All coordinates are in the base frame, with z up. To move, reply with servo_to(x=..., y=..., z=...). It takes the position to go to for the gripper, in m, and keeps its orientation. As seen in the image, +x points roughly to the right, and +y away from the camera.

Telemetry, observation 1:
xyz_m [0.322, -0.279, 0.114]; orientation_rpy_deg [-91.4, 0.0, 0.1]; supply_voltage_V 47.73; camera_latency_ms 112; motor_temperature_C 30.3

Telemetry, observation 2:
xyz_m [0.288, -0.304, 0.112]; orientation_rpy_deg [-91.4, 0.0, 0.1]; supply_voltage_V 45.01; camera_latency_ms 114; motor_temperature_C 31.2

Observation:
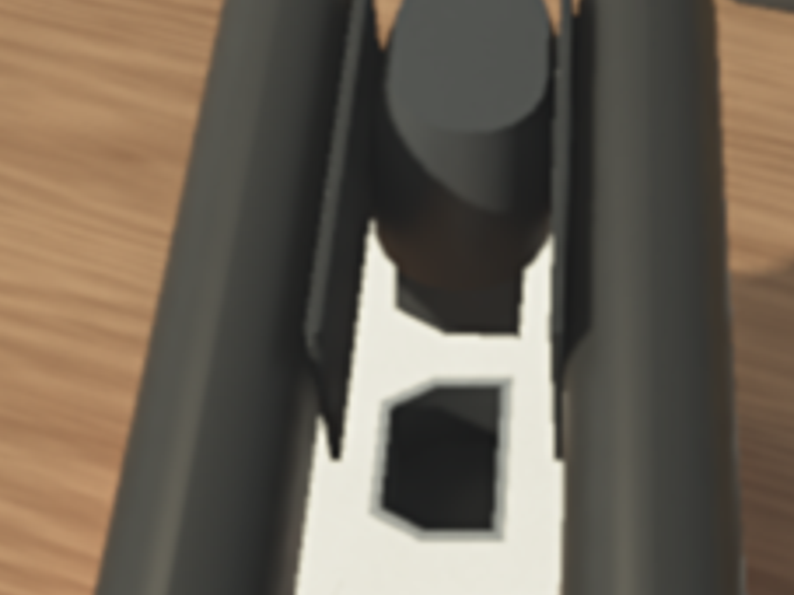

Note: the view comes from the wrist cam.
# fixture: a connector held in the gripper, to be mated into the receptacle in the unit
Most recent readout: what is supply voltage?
45.01 V
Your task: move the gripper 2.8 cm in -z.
servo_to(x=0.288, y=-0.304, z=0.084)
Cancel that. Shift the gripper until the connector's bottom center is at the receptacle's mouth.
servo_to(x=0.284, y=-0.304, z=0.080)
